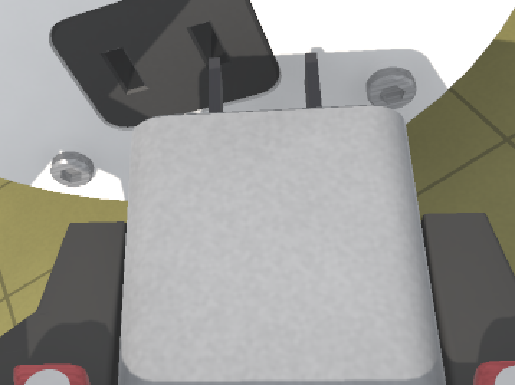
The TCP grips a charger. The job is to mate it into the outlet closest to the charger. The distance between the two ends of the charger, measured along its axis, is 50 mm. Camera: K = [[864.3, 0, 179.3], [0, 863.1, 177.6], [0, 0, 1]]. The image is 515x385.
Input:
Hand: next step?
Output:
Swing the charger's tail end 8° toward the camera, pivoting on its leading end. Roll it 17° counterclockwise, as seen from its tail end. Shift the charger 13.1 mm left. Then push it straight in.

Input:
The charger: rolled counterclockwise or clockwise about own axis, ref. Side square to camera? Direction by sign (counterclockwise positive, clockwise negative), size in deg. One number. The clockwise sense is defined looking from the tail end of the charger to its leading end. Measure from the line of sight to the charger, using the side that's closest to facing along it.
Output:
0

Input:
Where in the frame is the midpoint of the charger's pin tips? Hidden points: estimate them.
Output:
(262, 68)

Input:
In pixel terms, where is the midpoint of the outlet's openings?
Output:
(166, 59)

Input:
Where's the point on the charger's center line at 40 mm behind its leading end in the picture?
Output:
(276, 350)

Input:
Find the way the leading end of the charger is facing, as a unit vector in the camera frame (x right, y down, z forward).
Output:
[0.01, -0.84, 0.54]

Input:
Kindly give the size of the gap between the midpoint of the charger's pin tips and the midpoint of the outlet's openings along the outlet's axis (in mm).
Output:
1.6 mm

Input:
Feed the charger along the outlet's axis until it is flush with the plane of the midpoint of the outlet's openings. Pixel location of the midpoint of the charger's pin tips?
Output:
(262, 60)
